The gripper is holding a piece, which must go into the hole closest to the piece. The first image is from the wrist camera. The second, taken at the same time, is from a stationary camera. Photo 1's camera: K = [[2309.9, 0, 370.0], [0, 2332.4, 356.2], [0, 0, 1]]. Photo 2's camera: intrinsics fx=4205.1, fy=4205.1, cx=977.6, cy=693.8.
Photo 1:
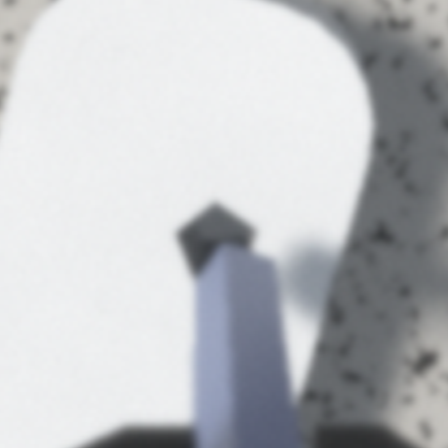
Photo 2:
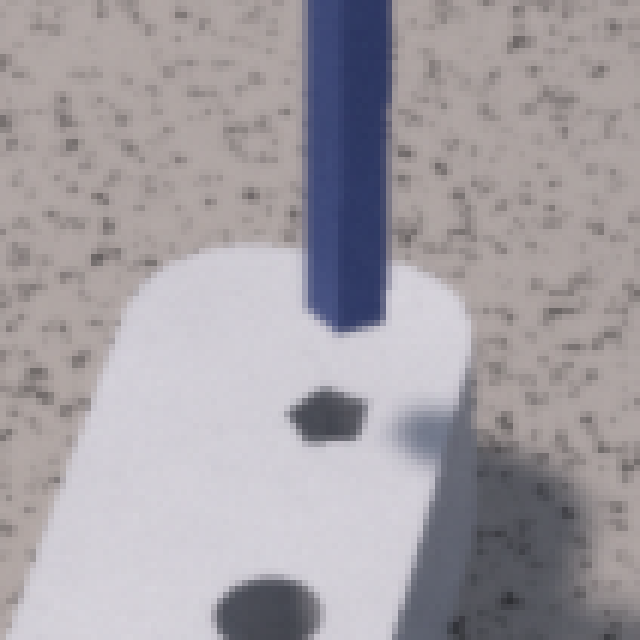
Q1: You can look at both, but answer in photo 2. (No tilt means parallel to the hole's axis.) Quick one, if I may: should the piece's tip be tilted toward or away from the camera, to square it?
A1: Toward
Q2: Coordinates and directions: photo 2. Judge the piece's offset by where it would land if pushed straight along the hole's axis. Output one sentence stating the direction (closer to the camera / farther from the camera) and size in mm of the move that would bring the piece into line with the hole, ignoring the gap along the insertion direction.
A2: Move it 1 mm farther from the camera.
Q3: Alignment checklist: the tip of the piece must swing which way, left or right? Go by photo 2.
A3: right
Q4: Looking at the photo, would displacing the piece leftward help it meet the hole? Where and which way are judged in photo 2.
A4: Yes
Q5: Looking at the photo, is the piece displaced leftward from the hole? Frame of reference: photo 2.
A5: No
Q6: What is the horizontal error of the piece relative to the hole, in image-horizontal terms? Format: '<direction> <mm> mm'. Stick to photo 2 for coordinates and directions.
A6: right 3 mm
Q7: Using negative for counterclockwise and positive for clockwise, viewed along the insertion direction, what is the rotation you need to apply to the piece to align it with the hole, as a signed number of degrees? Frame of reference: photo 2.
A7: +16°
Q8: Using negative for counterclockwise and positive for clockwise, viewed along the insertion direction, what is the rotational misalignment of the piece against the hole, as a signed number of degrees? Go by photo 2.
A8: -16°
